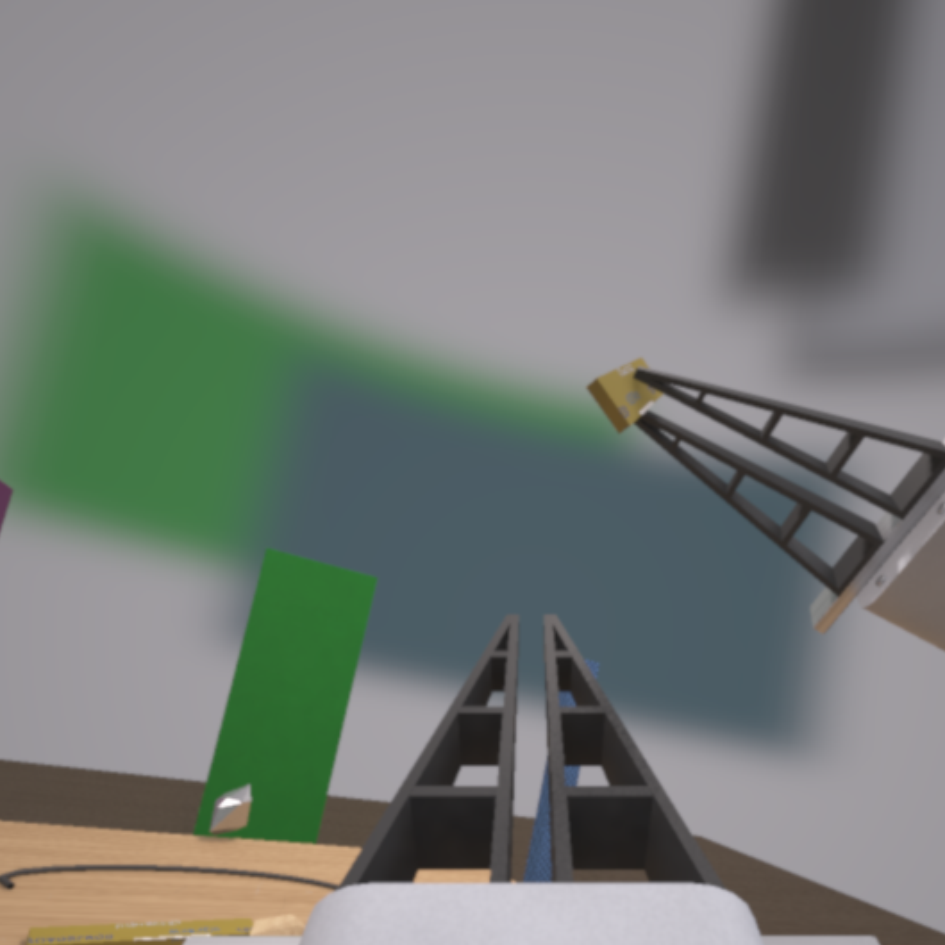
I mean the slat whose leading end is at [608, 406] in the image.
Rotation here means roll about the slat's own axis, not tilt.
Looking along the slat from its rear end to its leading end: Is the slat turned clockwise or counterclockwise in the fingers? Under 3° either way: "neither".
Counterclockwise
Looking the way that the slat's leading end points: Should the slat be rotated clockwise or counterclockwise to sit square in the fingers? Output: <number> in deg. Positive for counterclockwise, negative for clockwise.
-26.5
